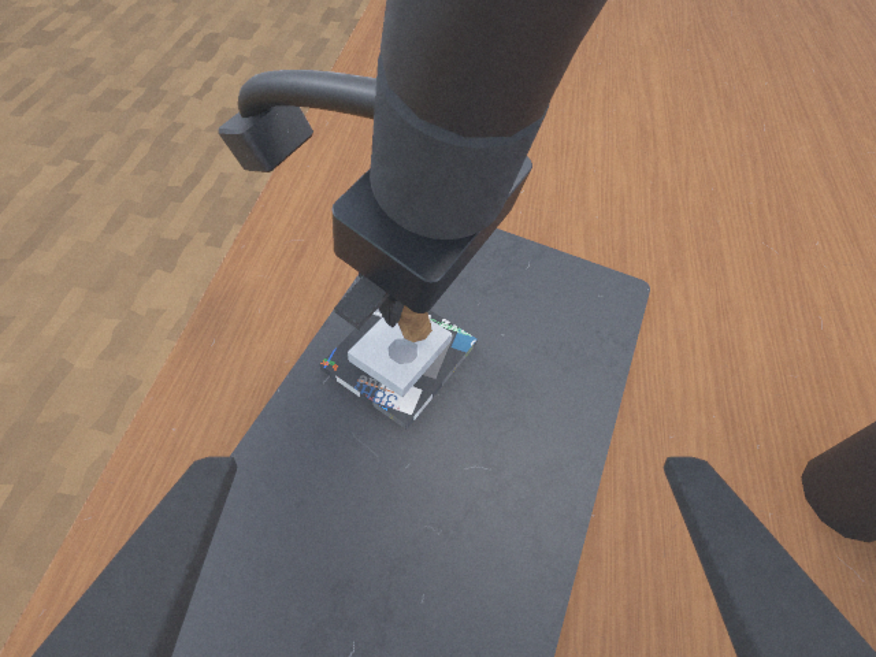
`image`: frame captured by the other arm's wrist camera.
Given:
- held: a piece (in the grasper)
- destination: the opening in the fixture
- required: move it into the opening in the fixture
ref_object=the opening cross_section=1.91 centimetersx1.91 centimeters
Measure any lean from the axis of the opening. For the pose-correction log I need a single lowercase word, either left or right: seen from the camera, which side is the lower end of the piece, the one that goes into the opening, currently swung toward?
right
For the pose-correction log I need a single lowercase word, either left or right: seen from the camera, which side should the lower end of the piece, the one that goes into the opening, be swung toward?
left
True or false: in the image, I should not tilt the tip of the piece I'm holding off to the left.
False
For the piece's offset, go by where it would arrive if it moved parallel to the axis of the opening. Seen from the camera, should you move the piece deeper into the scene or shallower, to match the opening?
Shallower
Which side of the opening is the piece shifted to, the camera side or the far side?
The far side, 9 mm.
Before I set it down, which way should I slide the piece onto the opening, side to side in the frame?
Left
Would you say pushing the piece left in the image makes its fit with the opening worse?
No
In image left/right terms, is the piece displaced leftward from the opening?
No
